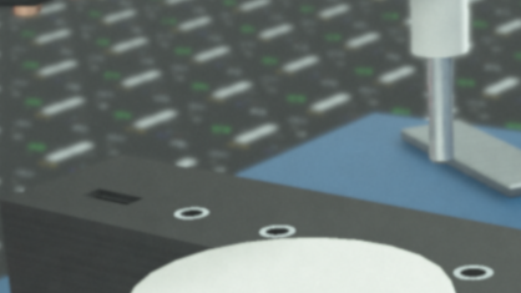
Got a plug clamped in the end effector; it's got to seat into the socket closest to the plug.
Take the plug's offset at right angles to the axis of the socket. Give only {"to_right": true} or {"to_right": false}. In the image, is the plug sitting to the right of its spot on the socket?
{"to_right": false}
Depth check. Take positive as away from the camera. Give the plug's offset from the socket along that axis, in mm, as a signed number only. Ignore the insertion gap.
+1.1
